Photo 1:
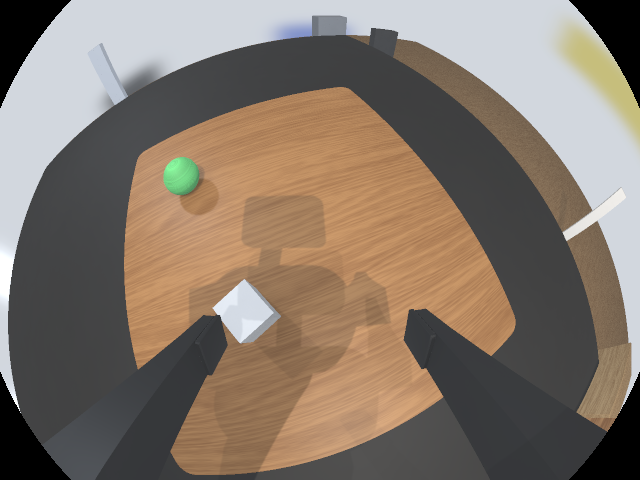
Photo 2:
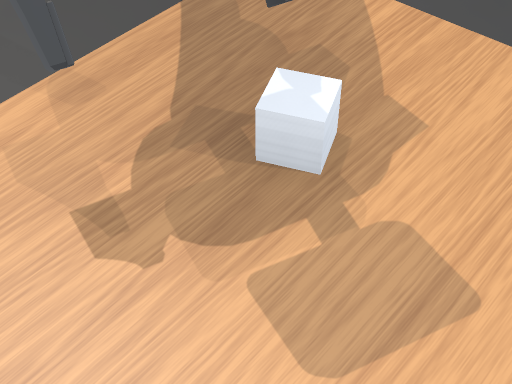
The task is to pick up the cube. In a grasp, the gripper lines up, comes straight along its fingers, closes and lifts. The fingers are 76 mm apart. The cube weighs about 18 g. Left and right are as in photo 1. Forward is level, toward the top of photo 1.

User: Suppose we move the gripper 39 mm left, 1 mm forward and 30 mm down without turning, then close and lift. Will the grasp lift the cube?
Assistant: No

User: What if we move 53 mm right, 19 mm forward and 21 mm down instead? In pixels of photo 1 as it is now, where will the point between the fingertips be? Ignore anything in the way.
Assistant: (413, 292)

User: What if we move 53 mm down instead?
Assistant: (315, 332)

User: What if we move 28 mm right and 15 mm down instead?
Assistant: (375, 330)
